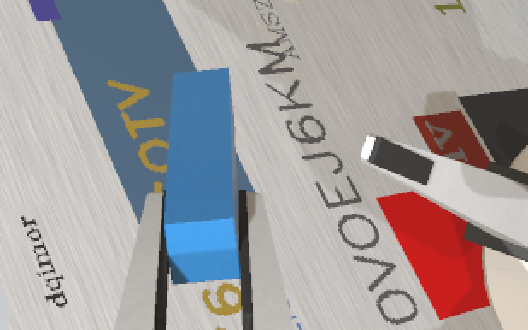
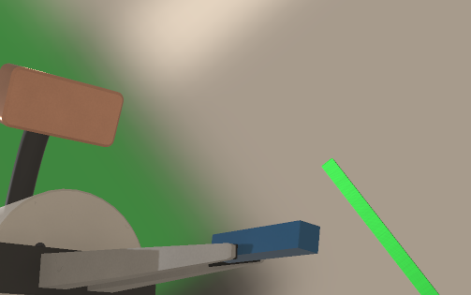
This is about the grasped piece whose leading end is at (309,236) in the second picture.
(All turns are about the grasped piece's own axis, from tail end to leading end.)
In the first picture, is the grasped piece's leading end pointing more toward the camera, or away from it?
away
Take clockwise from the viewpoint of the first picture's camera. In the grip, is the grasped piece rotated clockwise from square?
no
